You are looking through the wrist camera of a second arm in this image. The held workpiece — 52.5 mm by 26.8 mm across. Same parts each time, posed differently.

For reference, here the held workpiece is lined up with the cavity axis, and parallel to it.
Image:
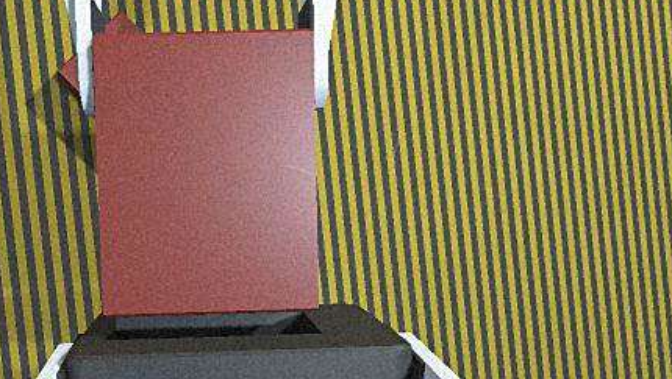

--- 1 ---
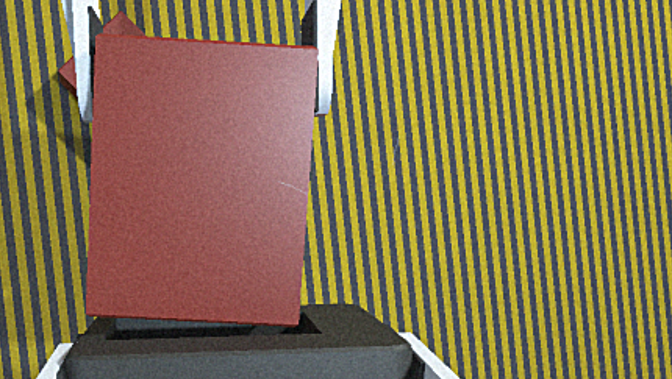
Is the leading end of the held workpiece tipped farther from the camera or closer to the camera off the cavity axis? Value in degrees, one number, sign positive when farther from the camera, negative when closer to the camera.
3
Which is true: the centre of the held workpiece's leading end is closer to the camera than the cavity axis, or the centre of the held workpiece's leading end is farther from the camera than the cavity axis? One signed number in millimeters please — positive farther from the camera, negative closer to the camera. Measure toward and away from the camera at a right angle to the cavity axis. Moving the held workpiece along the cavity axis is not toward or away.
2.0
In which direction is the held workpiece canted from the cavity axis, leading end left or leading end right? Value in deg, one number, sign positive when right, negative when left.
-5
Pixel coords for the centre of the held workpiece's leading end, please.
(192, 309)
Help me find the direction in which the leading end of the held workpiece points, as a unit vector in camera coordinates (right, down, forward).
[-0.06, 0.99, 0.11]
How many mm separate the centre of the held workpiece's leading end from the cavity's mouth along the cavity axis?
3.8 mm

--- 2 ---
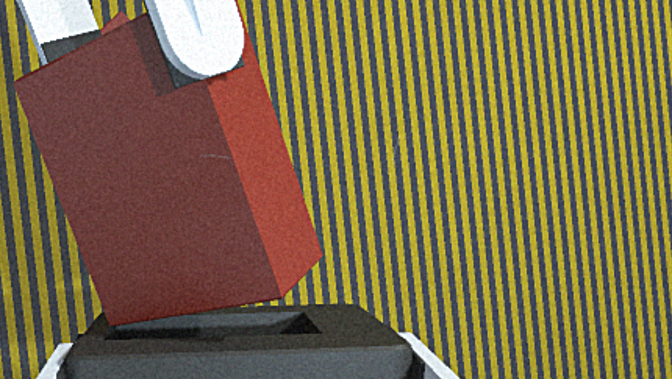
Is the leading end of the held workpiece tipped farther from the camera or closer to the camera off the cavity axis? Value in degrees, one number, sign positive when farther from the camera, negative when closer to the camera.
6
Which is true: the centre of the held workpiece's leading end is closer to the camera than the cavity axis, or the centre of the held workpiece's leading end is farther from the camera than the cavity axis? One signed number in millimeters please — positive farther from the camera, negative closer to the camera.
-2.4
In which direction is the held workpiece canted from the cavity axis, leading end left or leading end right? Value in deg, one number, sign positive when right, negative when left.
18
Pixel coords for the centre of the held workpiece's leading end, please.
(215, 293)
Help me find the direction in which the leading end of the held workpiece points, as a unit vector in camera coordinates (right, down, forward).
[0.34, 0.93, 0.16]
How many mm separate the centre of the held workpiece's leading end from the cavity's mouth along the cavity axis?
8.7 mm

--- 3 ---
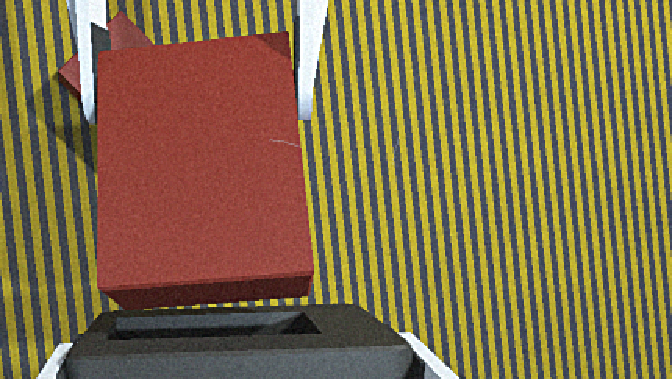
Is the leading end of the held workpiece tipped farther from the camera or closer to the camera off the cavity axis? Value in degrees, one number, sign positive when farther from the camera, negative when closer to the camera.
-22
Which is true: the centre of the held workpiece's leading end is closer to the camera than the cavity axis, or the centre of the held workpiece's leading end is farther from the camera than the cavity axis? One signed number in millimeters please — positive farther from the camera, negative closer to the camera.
-3.1
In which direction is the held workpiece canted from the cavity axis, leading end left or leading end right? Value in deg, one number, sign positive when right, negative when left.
1
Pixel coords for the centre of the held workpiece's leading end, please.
(210, 294)
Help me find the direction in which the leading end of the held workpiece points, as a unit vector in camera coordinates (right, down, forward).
[0.05, 0.95, -0.32]
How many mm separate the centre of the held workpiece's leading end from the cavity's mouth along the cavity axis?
8.7 mm

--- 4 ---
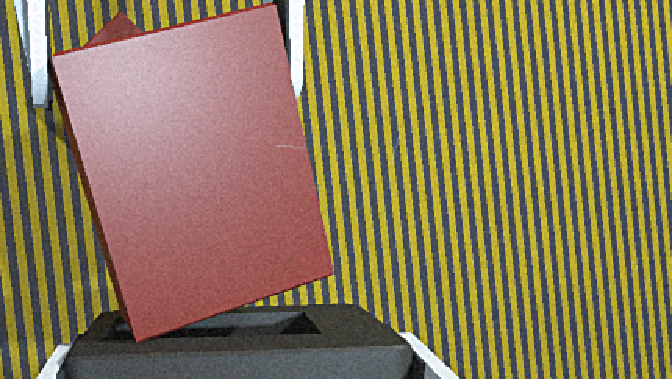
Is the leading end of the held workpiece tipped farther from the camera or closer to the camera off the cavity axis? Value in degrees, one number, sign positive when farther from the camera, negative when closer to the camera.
9
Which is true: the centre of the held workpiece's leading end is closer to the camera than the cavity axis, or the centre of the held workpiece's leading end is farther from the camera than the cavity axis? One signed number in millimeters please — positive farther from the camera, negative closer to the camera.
0.1
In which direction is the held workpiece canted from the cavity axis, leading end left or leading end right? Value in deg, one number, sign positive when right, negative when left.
13
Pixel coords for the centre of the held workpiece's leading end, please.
(223, 295)
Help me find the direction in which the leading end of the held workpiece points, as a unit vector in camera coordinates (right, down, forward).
[0.25, 0.95, 0.21]
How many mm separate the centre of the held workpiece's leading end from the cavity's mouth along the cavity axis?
7.7 mm

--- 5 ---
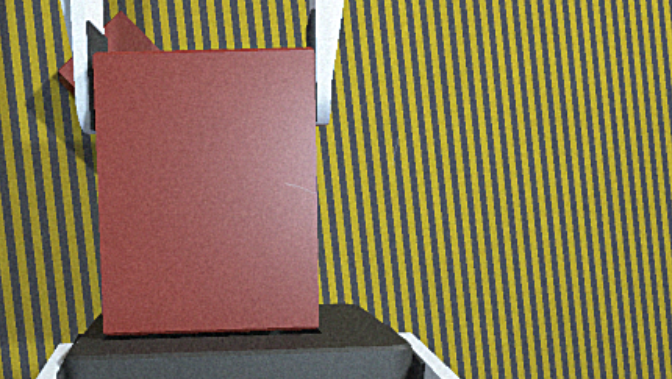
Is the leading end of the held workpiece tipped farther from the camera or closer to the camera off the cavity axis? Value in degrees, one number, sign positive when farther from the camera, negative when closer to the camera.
0
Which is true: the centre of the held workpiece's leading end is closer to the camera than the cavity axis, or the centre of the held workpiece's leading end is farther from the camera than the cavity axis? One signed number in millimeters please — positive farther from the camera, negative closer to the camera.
-0.2
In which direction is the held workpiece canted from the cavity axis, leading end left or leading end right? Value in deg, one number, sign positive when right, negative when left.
0
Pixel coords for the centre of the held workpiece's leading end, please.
(210, 321)
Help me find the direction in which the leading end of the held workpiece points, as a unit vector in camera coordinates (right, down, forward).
[0.03, 1.00, 0.06]
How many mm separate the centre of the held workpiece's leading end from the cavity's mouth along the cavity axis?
0.9 mm

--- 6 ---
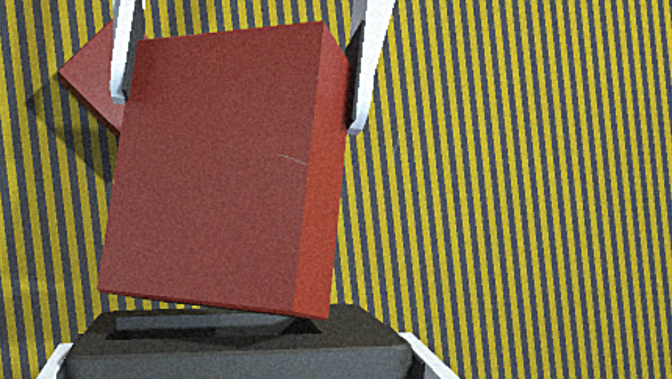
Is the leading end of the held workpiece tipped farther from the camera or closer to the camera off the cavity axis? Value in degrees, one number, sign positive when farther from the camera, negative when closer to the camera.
-12
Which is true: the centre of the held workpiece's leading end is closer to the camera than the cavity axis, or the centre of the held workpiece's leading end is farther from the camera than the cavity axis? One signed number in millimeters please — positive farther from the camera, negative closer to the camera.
-7.5
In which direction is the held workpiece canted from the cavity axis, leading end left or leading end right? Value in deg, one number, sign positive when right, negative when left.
-9
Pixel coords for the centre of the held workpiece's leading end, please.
(211, 306)
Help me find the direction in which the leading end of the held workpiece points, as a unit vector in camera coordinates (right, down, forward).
[-0.13, 0.98, -0.14]
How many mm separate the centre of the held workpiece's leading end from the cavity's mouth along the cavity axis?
6.2 mm

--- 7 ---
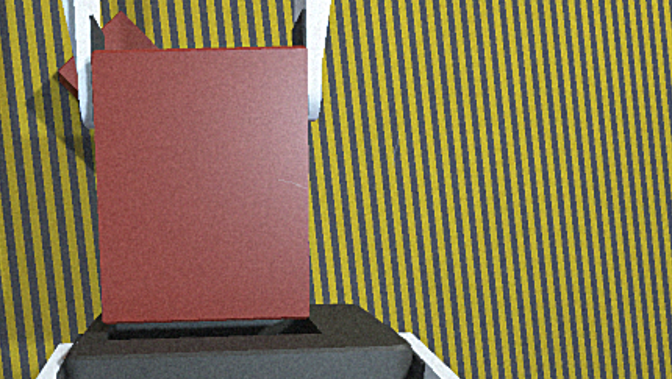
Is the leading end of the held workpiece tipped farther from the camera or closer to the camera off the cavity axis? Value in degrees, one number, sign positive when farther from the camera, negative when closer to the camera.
3
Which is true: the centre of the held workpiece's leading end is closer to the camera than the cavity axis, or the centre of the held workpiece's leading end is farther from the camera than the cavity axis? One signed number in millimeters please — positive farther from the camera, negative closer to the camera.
6.5
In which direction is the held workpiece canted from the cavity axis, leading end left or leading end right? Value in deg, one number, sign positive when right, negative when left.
0
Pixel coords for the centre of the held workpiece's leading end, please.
(205, 309)
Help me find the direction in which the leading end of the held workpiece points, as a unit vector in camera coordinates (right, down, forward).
[0.02, 0.99, 0.11]
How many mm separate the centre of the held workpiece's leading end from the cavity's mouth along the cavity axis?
2.8 mm
